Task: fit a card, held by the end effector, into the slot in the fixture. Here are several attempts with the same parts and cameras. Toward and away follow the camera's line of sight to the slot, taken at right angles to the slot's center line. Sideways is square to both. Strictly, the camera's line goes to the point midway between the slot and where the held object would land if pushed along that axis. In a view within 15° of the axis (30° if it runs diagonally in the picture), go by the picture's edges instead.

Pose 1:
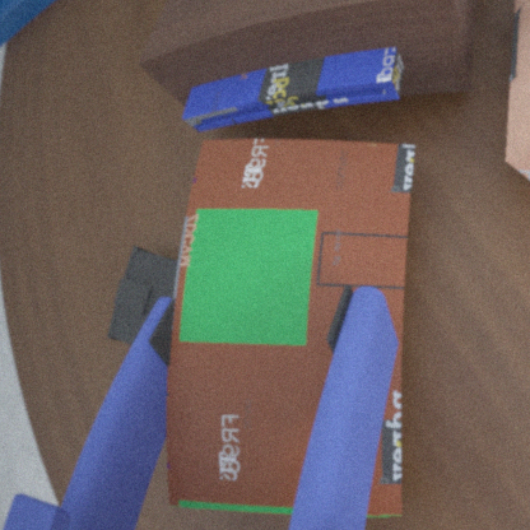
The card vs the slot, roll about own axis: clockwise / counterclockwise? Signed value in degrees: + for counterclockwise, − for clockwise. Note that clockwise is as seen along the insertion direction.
-17
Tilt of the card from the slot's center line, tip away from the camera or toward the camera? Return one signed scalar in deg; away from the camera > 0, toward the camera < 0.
0
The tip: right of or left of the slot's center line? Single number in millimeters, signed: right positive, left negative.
+8.0
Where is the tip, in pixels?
(305,140)
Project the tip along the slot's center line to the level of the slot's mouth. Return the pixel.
(313,101)
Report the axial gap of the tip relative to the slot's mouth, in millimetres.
11.7 mm

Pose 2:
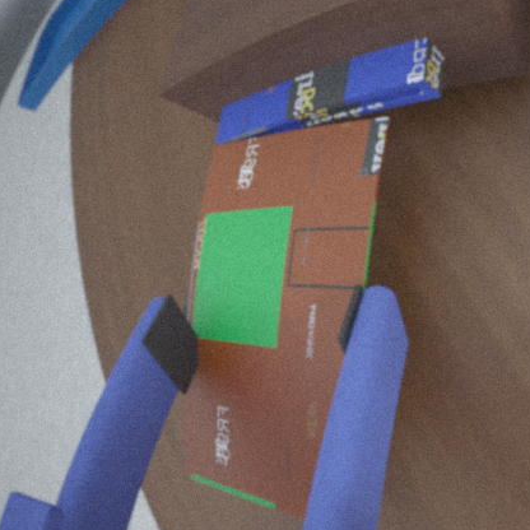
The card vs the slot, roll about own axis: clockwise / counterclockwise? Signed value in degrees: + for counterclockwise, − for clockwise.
-3
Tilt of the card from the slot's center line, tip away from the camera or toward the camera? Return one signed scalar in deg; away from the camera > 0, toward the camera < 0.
-3
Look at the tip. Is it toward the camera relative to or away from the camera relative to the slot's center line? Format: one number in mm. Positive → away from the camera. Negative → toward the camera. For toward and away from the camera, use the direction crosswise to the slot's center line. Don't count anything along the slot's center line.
+2.8
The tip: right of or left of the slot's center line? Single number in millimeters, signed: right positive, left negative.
-5.1
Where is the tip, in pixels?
(289,131)
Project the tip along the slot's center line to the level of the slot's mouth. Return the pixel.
(291,122)
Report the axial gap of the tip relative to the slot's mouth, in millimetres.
2.4 mm

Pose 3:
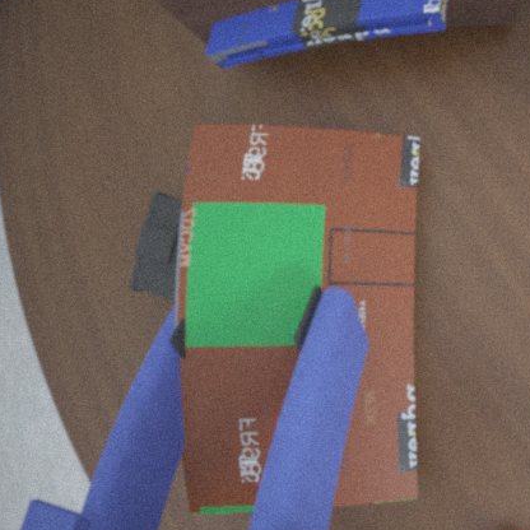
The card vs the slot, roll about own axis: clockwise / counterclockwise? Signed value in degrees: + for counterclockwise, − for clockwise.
-28
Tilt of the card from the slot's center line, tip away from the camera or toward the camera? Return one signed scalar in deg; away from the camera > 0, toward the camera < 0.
0
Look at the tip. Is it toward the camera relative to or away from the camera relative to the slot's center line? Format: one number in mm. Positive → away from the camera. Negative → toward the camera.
+2.3
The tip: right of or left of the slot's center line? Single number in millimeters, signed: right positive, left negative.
+1.3
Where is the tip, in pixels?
(307,127)
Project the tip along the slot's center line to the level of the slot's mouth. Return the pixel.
(320,43)
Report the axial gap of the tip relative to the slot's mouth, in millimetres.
23.7 mm

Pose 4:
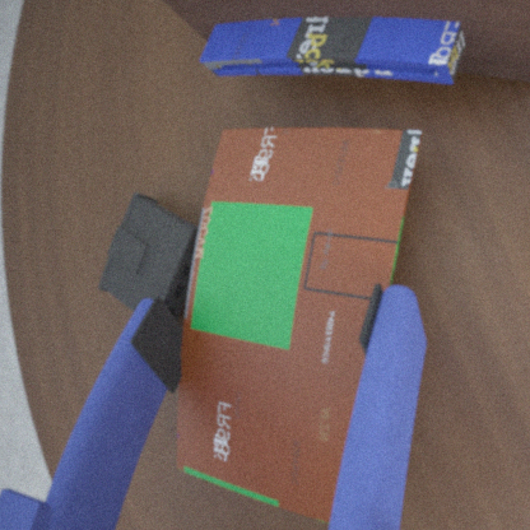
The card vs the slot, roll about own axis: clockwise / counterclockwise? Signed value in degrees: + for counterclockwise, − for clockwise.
+4
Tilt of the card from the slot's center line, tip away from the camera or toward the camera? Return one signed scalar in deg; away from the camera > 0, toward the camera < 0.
-1
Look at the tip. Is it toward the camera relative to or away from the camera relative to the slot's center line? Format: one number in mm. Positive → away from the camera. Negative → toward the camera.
+7.8
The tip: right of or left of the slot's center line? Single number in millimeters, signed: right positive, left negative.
+4.4
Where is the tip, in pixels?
(311,127)
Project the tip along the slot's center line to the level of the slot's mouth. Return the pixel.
(326,85)
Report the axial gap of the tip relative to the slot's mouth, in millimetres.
11.2 mm

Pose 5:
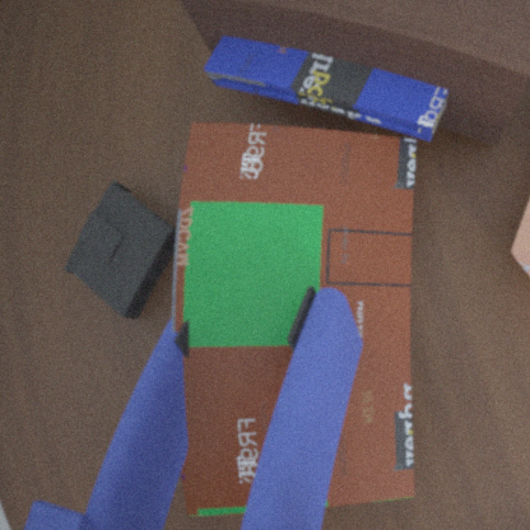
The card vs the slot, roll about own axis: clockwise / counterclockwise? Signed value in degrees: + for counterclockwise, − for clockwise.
-17
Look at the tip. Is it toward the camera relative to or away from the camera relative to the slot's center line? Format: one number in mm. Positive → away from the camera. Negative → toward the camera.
-2.9
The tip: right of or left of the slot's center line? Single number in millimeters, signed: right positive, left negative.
+1.5
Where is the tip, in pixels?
(305,127)
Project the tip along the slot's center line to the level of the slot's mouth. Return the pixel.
(319,98)
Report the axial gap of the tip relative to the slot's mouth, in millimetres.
8.1 mm

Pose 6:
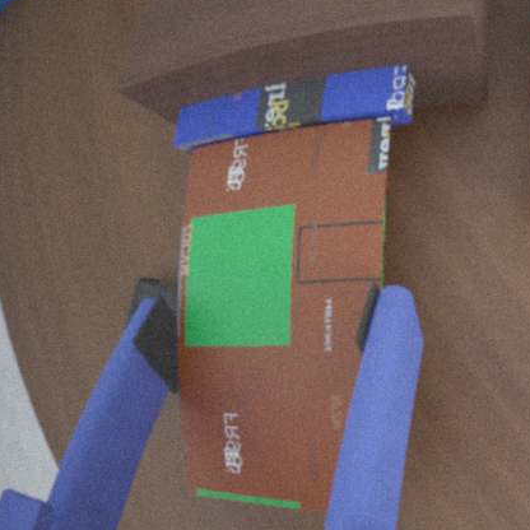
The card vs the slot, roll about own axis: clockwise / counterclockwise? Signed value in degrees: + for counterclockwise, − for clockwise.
0
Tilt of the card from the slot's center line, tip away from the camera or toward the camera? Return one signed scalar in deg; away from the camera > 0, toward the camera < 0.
0
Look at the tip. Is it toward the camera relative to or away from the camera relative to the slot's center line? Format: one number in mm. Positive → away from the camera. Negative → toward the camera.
0.0
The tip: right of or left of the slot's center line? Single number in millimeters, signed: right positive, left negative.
0.0
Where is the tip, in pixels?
(281,131)
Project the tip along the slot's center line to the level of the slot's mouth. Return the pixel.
(281,131)
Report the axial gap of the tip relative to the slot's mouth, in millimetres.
0.1 mm

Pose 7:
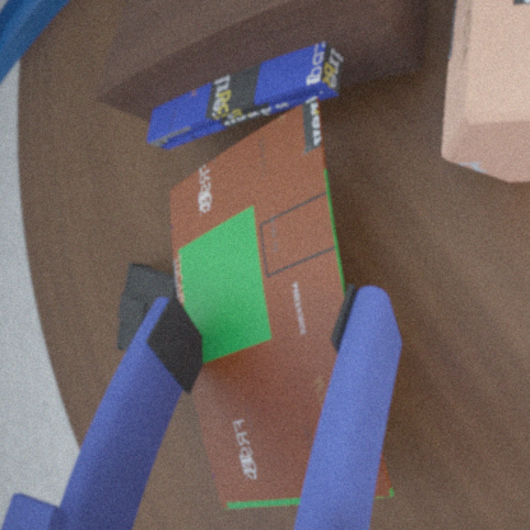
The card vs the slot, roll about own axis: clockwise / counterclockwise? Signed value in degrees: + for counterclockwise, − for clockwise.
+5
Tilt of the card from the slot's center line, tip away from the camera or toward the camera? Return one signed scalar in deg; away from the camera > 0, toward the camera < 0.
+8
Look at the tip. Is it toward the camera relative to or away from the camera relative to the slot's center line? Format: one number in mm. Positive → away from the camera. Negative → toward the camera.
-2.4
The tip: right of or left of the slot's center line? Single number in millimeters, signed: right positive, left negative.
+2.1
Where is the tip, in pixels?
(233,146)
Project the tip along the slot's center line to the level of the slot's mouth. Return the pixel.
(238,115)
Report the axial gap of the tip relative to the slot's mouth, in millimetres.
8.5 mm
